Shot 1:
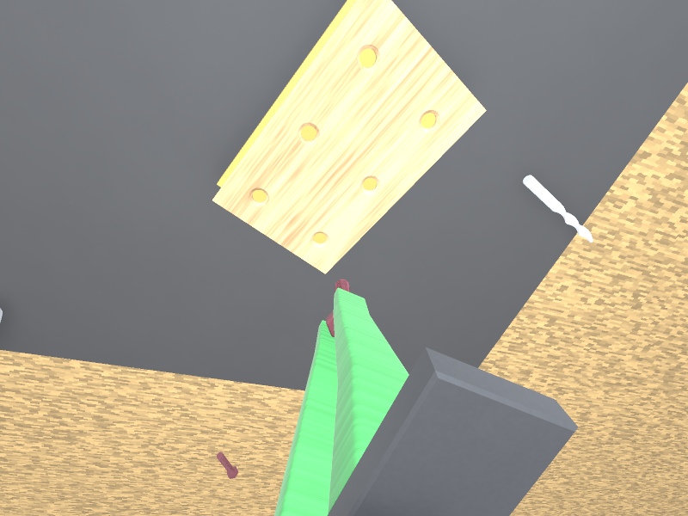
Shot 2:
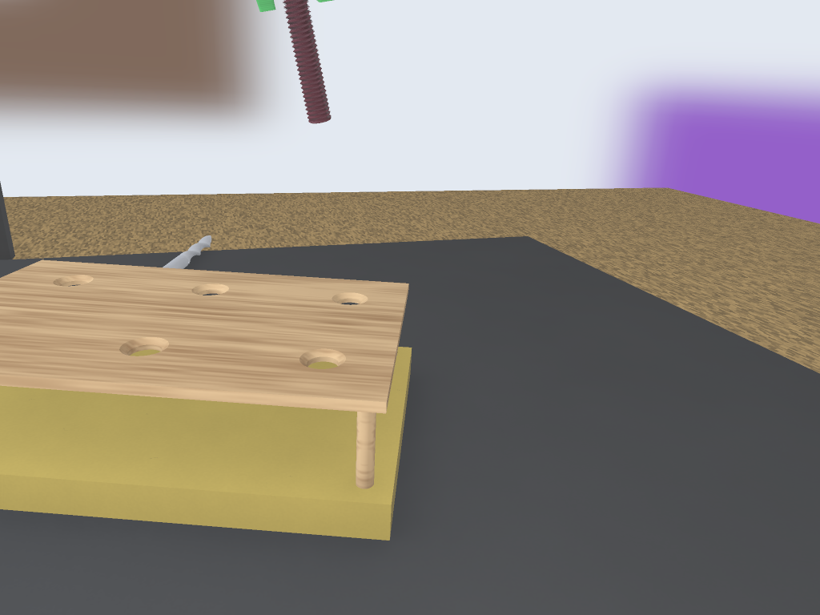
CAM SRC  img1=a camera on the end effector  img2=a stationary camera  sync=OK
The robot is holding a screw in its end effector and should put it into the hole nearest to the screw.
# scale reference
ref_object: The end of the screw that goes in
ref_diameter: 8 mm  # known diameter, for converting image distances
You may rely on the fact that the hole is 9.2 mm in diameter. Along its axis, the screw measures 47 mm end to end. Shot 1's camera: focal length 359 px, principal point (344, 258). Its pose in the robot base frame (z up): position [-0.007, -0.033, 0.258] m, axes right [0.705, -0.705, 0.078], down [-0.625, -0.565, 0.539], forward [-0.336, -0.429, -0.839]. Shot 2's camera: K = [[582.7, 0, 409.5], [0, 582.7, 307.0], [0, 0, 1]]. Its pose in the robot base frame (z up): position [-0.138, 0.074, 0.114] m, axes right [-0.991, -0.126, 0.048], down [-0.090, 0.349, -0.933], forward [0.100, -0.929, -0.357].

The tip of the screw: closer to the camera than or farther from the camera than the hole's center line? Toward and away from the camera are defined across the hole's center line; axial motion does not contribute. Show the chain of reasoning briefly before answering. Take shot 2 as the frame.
Shot 2: leading end at (320, 120), hole at (349, 298)
Shot 1: leading end at (342, 285), hole at (319, 239)
Let g be the gap along the axis, d the offset away from shot 2's camera, and s the offset to the right in shot 2
s ≈ -10.5 mm
In shot 2 it looks 59.4 mm out along the axis: 0.94 g + 0.35 d + 0.01 s = 59.4
In shot 1 it looks 11.1 mm across the axis (right is positive): 0.86 d - 0.52 s = 11.1
Solving: g = 60.9 mm, d = 6.6 mm
=> farther
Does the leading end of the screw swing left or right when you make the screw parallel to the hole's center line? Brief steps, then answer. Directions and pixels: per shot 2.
Leading end at (320, 120)
30 mm back along its center line: (299, 21)
If it were straight, that would be at (319, 20)
The difference has a component of 18.9 px left
At about 3.27 px/mm, that's 18.9 / 3.27 = 5.8 mm
Its tail end leans asin(5.8 / 30) = 11° that way, so its leading end points right
=> left
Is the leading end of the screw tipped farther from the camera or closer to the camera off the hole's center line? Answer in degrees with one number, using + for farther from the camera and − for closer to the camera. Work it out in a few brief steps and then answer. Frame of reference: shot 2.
If it were straight, the screw would be seen about 87° from end-on
It's seen about 76° from end-on
Its tail end leans 87 - 76 = 11° closer to the camera, so its leading end points farther from the camera
=> 11
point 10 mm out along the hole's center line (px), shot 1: (320, 247)
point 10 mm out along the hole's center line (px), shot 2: (350, 272)
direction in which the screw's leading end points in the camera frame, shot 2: [0.12, 0.83, 0.55]
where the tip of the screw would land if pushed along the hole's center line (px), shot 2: (321, 292)
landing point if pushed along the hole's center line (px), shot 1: (335, 232)
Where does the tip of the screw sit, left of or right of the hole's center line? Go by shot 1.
right
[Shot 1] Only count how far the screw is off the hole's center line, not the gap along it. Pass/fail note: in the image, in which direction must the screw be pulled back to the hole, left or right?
Left
